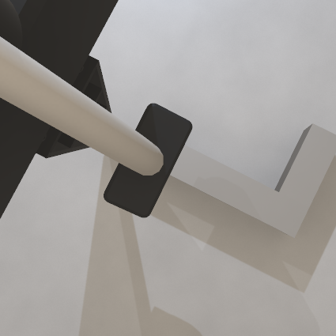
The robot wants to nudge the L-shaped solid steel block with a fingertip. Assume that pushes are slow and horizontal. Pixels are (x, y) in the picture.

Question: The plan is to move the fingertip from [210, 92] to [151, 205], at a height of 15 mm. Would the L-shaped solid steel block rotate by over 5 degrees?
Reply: Yes.
